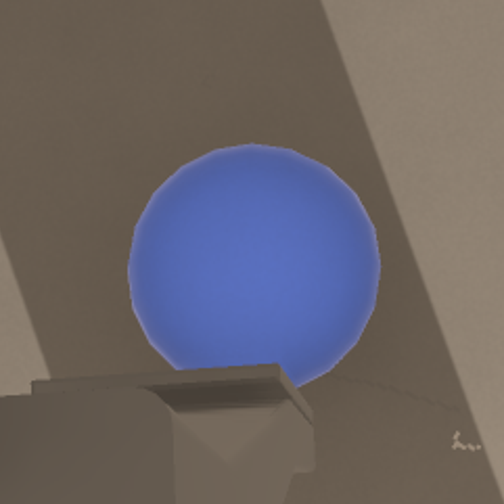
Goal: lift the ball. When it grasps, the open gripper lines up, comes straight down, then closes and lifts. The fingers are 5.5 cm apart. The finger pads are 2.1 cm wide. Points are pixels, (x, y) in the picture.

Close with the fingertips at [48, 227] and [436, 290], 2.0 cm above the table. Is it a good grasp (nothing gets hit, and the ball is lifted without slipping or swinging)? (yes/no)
yes
